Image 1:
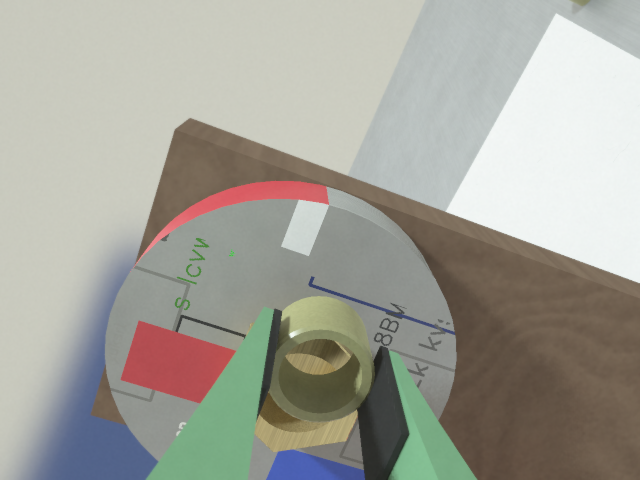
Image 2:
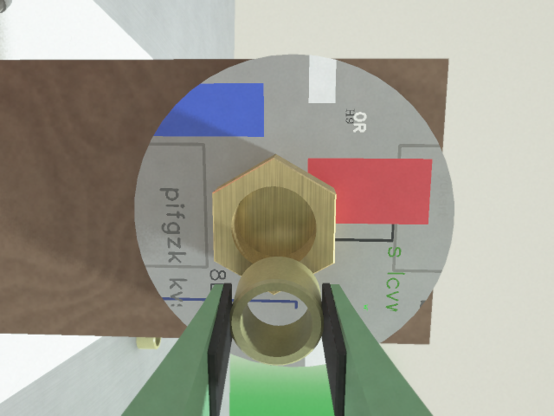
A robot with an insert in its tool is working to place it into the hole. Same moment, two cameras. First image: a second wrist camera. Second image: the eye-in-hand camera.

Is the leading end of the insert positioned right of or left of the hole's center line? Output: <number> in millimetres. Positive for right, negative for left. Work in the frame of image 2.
4.8
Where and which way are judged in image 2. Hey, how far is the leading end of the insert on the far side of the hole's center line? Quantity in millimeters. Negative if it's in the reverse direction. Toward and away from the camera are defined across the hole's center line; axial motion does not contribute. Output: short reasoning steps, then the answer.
Image 2: leading end at (278, 296), hole at (273, 228)
Image 1: leading end at (318, 341), hole at (298, 394)
Let g be the gap along the axis, d the offset away from image 2's camera, and s the offset to the right in image 2
s ≈ 4.8 mm
In image 2 it looks 19.0 mm out along the axis: 0.25 g + 0.97 d - 0.06 s = 19.0
In image 1 it looks -12.9 mm out along the axis: 0.57 g - 0.72 d - 0.4 s = -12.9
Solving: g = 4.4 mm, d = 18.7 mm
So: 18.7
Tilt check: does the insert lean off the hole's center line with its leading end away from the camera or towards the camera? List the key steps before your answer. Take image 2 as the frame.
If it were straight, the insert would be seen about 22° from end-on
It's seen about 24° from end-on
Its tail end leans 24 - 22 = 2° away from the camera, so its leading end points towards the camera
So: Towards
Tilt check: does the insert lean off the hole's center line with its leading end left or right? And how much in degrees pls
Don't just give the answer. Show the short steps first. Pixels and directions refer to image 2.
Leading end at (278, 296)
10 mm back along its center line: (277, 311)
If it were straight, that would be at (276, 310)
The difference has a component of 1.0 px right
At about 3.64 px/mm, that's 1.0 / 3.64 = 0.3 mm
Its tail end leans asin(0.3 / 10) = 2° that way, so its leading end points left
So: Left, 2 degrees
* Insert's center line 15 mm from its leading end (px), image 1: (320, 371)
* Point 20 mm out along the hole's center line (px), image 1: (297, 442)
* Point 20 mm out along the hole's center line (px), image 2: (269, 247)
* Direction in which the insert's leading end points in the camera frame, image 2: [0.03, -0.25, 0.97]
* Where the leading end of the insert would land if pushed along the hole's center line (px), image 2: (279, 290)
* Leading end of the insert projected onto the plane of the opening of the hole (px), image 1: (318, 332)
